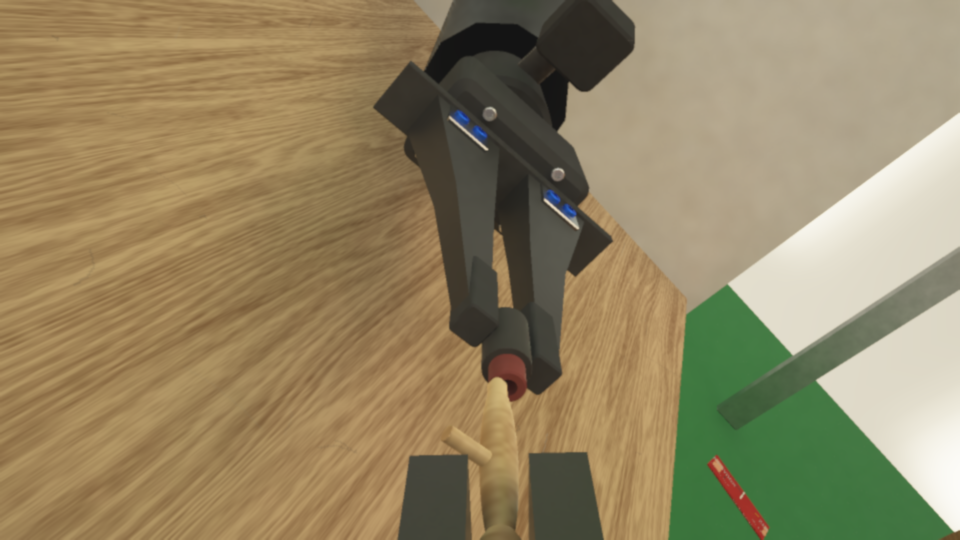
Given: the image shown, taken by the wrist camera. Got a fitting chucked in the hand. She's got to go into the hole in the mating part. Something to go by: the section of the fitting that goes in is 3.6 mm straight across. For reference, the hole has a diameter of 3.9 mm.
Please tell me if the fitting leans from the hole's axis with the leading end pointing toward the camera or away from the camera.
Toward
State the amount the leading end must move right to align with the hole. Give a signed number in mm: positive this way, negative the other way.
2
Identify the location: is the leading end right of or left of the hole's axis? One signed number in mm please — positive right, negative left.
-2
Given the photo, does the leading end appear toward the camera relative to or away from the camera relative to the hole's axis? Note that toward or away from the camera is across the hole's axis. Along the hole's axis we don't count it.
Toward
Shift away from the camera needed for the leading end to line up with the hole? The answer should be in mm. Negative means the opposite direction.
7
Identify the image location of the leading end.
(497, 382)
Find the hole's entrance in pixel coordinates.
(507, 387)
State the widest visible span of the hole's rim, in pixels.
20
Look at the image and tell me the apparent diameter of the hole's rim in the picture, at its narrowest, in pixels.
16
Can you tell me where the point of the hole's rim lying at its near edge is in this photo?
(507, 379)
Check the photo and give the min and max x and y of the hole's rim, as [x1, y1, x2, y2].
[497, 379, 517, 395]
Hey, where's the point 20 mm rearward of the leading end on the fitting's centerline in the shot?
(498, 458)
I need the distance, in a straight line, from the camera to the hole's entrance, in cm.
14.5 cm
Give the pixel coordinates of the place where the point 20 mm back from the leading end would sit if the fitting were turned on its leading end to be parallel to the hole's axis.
(498, 454)
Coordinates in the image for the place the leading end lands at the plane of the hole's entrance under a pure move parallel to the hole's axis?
(496, 359)
